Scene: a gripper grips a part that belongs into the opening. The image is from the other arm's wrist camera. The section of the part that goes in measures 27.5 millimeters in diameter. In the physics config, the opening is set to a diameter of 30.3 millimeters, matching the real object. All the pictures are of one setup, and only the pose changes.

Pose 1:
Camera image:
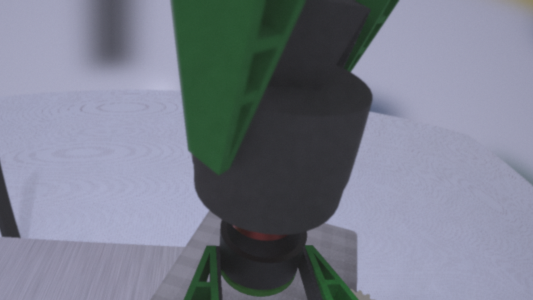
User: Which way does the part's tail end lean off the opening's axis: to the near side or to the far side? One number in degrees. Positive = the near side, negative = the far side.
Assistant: 0
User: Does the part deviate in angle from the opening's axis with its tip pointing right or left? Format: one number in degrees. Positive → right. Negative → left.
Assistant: 0
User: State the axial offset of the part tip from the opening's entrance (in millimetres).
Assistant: 9.2 mm

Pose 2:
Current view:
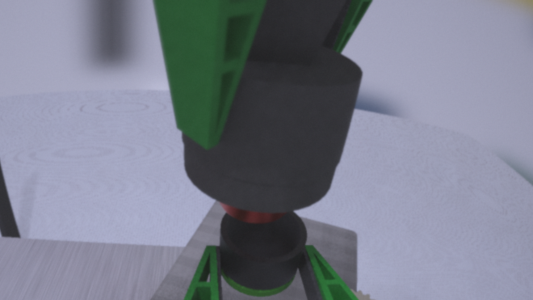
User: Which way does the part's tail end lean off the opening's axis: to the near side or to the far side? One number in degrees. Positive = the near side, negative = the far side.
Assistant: -1
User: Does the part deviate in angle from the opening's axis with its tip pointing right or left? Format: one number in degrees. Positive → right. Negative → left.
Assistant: -1
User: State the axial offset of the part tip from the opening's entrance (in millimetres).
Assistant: 14.4 mm

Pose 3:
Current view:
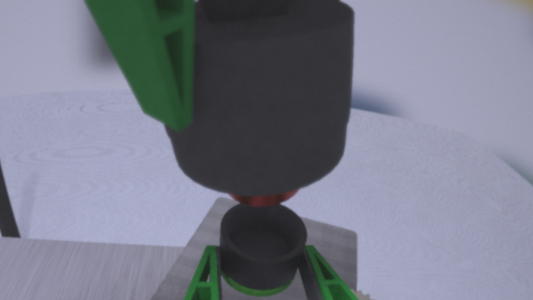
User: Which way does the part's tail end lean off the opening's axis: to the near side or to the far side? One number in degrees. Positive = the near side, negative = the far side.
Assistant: 5
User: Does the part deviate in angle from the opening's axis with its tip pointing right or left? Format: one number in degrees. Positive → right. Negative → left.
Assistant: 9
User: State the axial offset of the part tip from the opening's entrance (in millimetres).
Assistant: 29.4 mm

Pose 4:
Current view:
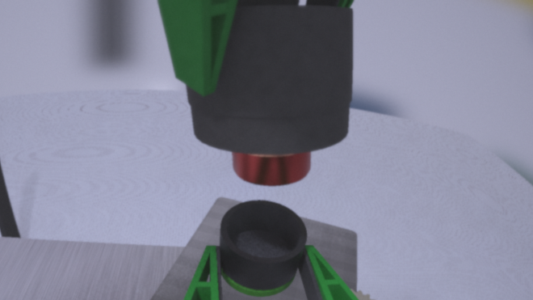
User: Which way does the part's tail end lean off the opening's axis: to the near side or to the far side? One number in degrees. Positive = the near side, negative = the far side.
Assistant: -9
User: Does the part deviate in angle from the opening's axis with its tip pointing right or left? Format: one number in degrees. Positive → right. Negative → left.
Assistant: 9
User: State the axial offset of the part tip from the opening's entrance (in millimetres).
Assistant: 27.6 mm
